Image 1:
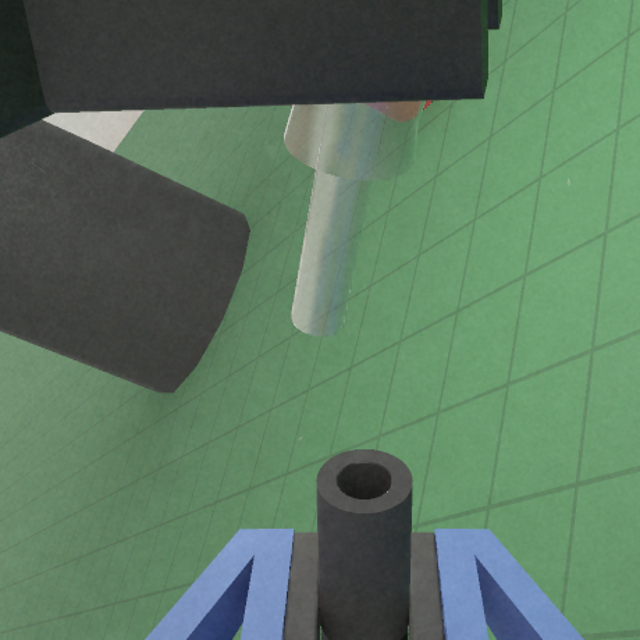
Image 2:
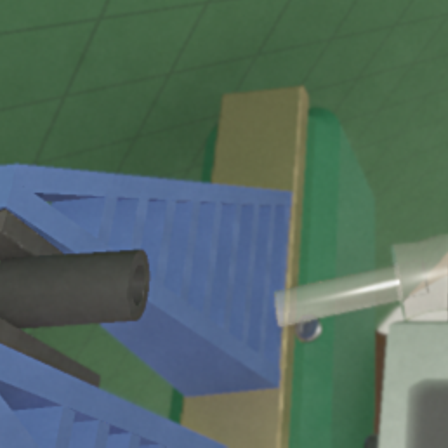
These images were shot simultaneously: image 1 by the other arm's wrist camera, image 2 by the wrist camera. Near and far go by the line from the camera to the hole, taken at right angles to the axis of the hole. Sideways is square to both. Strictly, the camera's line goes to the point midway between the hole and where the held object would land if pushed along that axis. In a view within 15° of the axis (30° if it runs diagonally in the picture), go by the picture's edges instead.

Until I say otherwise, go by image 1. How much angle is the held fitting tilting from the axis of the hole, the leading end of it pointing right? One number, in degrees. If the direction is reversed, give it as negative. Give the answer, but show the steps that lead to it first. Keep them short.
Leading end at [317, 320]
10 mm back along its center line: [341, 190]
If it were straight, that would be at [313, 182]
The difference has a component of 27.8 px right
At about 16.35 px/mm, that's 27.8 / 16.35 = 1.7 mm
Its back end leans asin(1.7 / 10) = 10° that way, so its leading end points left
So: -10
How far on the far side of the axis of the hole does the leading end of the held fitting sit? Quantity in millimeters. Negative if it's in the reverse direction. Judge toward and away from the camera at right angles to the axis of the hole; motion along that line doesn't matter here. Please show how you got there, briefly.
Image 1: leading end at [317, 320], hole at [364, 480]
Image 2: leading end at [276, 309], hole at [139, 284]
Let g be the gap along the axis, d the offset away from image 1's camera, and s the offset to the right in image 1
s ≈ -3.1 mm
In image 1 it looks 10.2 mm out along the axis: 0.76 g + 0.65 d + 0.02 s = 10.2
In image 2 it looks 13.8 mm out along the axis: 0.95 g - 0.29 d + 0.09 s = 13.8
Solving: g = 14.5 mm, d = -1.1 mm
So: -1.1
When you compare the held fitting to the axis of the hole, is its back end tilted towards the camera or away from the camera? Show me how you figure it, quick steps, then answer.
If it were straight, the held fitting would be seen about 58° from end-on
It's seen about 54° from end-on
Its back end leans 58 - 54 = 4° towards the camera, so its leading end points away from the camera
So: towards
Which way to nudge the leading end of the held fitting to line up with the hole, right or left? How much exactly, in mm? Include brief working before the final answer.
Leading end at [317, 320], hole at [364, 480]
Gap along the axis ≈ 14.5 mm
Pushed straight in, it lands at [321, 491]
Its miss has a component of 43.2 px left
Scale that way ≈ 13.77 px/mm
Offset = 43.2 / 13.77 = 3.1 mm
So: right, 3.1 mm
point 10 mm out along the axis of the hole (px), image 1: [364, 366]
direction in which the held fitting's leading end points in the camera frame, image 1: [-0.17, 0.84, 0.52]
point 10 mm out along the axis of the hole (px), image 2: [234, 278]
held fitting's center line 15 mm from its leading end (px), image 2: [416, 278]
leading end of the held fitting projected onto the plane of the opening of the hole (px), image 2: [137, 318]
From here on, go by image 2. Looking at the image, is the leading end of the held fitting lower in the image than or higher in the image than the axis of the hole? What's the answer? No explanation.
lower
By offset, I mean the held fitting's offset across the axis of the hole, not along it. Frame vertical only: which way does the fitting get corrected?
Toward the top
